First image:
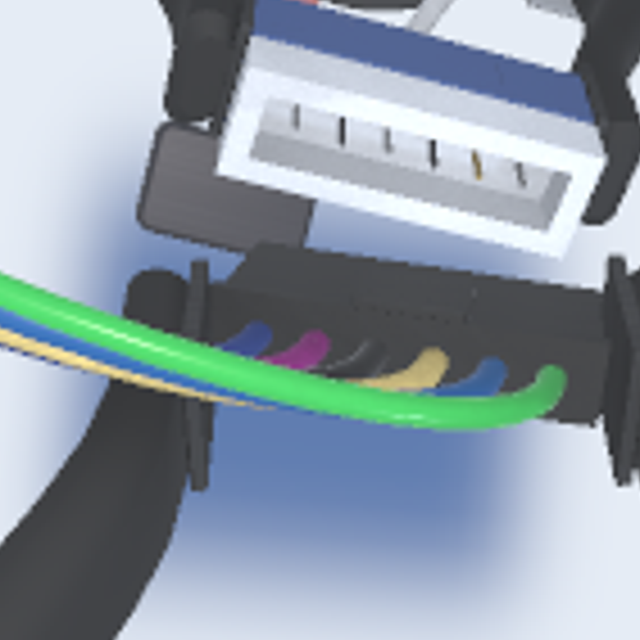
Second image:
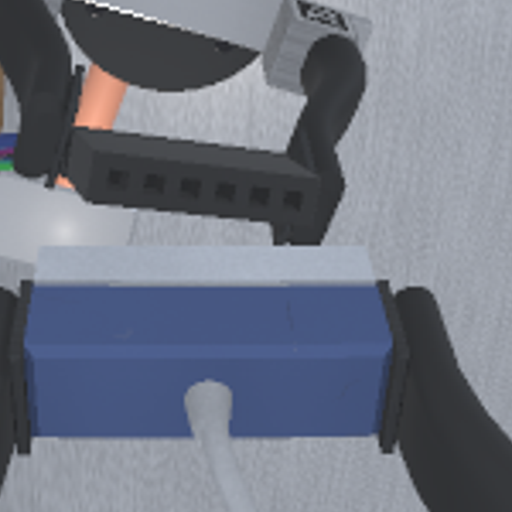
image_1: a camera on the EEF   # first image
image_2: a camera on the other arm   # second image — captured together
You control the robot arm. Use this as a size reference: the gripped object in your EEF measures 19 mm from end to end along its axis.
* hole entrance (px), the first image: x=412, y=166
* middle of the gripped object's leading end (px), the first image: x=426, y=300
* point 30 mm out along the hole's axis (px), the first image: x=424, y=309
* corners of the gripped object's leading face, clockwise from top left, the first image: x=260, y=239, x=603, y=289, x=592, y=360, x=253, y=309
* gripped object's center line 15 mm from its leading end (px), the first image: x=408, y=343
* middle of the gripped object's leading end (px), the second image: x=207, y=191
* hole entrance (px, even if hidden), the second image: x=202, y=291
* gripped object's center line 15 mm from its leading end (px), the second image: x=181, y=169
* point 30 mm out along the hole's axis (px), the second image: x=195, y=188
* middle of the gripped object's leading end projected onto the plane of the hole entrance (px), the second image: x=214, y=272
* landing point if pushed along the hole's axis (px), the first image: x=416, y=191

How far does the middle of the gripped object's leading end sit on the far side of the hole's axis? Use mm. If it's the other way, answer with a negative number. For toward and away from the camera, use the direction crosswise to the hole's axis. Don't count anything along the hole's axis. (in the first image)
3.7

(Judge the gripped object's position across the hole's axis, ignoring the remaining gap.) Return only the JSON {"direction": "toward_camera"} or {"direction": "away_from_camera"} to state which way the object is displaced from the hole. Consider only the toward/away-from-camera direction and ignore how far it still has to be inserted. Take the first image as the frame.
{"direction": "away_from_camera"}

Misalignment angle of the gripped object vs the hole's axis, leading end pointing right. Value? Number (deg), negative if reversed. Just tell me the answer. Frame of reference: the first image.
8.2

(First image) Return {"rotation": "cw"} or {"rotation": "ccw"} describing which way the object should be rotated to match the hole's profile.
{"rotation": "cw"}

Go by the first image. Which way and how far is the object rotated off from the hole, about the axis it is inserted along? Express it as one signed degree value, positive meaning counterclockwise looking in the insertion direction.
+12.2°

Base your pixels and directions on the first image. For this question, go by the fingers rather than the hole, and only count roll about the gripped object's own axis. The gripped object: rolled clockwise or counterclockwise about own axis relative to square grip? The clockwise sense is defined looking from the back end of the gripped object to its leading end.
clockwise

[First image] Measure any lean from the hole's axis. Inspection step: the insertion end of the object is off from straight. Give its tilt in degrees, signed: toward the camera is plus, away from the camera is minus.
-19.3°

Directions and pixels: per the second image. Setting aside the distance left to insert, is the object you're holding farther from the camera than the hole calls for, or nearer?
Nearer

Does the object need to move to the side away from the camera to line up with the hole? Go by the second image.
Yes
